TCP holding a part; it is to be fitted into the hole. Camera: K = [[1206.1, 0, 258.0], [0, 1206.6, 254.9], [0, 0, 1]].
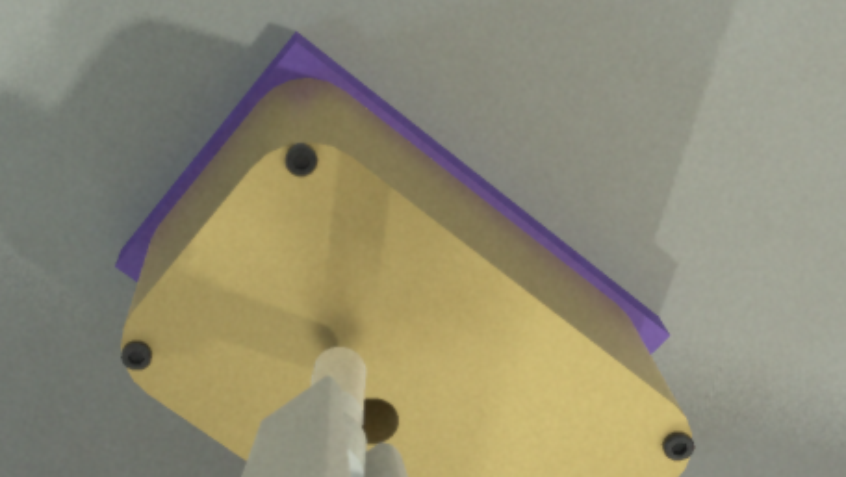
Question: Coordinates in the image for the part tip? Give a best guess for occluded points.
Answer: [340, 369]

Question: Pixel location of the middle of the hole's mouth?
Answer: [372, 421]

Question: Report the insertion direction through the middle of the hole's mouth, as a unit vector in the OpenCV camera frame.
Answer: [0.03, -0.39, 0.92]

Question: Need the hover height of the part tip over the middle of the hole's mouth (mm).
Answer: 6.7 mm

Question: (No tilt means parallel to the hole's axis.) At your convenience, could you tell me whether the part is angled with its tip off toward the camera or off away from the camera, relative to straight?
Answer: Away

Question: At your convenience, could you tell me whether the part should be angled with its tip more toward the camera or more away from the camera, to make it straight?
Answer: Toward

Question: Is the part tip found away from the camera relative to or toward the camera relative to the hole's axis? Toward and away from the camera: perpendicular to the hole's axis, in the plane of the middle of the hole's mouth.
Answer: Toward

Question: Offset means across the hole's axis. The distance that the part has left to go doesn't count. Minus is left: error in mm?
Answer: -4.9 mm

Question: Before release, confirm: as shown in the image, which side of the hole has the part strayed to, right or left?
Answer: Left
